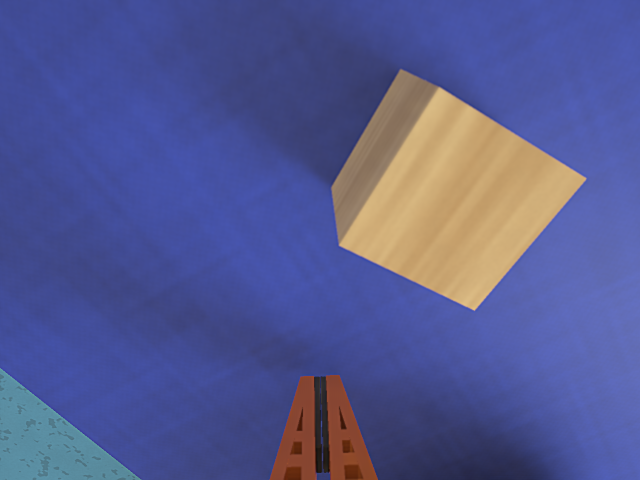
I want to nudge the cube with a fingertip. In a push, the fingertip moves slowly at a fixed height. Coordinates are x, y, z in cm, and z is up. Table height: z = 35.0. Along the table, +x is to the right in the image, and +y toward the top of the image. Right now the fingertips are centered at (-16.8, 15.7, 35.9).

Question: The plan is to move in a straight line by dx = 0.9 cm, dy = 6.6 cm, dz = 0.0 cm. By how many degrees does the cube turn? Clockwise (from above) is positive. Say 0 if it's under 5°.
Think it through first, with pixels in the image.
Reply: The push goes from (320, 388) to (358, 180).
In the image, it goes mostly up.
The center of mass is at (435, 183). Projected to the push's height, it's at (427, 173).
The push's line passes left of the center of mass.
Pushing up, left of the center of mass, turns it clockwise.
Answer: 32

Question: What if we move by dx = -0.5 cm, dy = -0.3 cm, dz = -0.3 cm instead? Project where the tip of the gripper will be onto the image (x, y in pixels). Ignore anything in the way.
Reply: (303, 387)

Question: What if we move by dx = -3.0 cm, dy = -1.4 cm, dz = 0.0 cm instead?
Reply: (224, 423)
